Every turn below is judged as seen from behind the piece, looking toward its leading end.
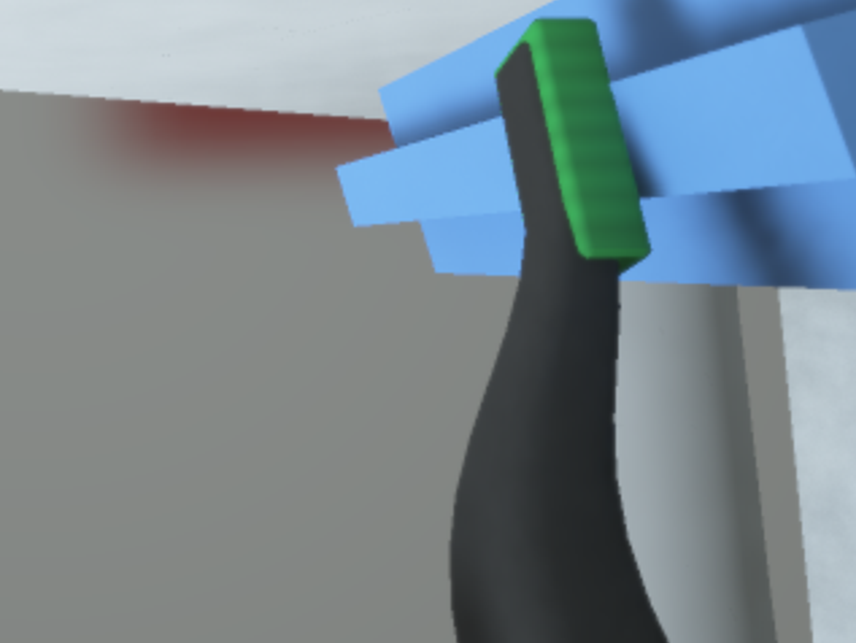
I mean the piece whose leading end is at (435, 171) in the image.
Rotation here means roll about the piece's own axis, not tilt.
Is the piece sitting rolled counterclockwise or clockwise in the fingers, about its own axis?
counterclockwise
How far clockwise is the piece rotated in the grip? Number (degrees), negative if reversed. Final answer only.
-15
